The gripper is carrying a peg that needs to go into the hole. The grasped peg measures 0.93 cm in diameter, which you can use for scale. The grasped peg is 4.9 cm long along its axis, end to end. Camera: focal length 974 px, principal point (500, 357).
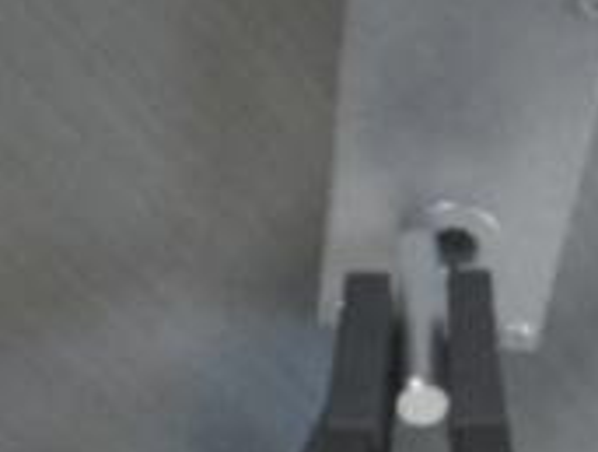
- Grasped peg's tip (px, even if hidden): (415, 248)
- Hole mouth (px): (452, 252)
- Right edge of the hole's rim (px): (476, 253)
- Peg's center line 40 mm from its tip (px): (421, 369)
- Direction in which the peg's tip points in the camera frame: [-0.09, -0.59, 0.80]
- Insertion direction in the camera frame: [-0.02, -0.62, 0.79]
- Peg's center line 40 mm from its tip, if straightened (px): (404, 375)
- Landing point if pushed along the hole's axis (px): (416, 241)
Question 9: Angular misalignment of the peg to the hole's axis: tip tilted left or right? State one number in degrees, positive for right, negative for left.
-4
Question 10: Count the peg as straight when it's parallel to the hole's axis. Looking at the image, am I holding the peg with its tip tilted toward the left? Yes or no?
Yes
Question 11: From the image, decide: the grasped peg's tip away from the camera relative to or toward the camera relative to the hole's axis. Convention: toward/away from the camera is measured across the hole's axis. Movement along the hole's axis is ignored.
Toward
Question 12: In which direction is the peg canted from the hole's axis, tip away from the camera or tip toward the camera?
Away
